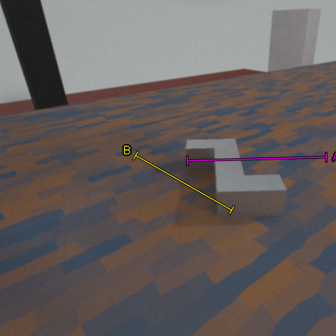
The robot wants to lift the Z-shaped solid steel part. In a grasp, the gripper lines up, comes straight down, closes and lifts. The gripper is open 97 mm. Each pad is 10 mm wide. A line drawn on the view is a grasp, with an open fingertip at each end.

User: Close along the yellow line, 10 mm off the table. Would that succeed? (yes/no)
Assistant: no
